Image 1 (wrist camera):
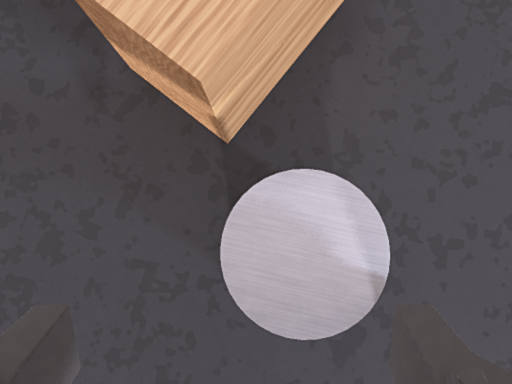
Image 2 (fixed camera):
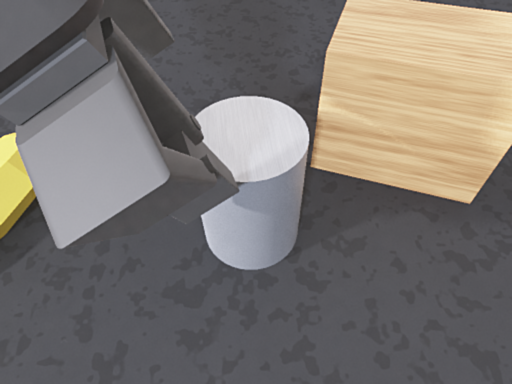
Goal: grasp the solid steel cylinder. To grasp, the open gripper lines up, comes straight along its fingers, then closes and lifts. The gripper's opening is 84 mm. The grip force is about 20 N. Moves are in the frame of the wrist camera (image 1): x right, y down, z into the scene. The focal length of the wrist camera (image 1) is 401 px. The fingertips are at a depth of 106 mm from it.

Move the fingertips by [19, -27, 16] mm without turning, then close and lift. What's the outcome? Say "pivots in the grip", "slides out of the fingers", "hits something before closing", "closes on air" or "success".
success
